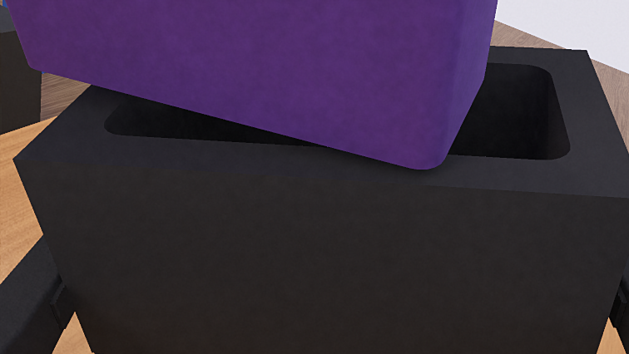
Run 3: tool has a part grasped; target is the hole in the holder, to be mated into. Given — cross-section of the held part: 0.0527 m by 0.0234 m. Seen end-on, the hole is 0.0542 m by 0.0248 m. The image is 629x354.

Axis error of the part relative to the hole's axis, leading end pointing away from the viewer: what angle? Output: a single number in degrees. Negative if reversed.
5

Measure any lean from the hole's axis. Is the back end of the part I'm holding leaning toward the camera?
Yes.

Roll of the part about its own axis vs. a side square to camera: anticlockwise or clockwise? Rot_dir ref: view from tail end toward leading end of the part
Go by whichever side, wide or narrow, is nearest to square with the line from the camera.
Clockwise

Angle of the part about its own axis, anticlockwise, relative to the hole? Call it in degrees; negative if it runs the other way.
-14

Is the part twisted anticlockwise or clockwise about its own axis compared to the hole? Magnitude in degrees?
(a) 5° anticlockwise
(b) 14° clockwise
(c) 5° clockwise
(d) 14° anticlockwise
b

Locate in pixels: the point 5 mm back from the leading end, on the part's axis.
[255, 29]

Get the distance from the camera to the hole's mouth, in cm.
8.1 cm

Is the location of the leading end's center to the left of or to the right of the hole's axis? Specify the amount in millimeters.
10.1 mm left

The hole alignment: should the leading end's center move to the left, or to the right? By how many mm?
10.1 mm right

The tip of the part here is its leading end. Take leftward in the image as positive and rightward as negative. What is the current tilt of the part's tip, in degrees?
2°

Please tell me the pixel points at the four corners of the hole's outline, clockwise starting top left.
[171, 48], [548, 65], [575, 162], [92, 133]

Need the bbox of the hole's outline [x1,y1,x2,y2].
[92, 48, 575, 162]

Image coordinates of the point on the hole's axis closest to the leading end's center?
[341, 68]

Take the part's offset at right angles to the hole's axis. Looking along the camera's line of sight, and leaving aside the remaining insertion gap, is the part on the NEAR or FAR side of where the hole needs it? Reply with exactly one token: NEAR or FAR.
FAR

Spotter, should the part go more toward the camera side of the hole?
Yes

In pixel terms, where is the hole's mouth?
[342, 96]

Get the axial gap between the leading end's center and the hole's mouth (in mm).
3.8

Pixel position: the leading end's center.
[259, 67]

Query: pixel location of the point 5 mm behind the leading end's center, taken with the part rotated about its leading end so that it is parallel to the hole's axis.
[254, 27]
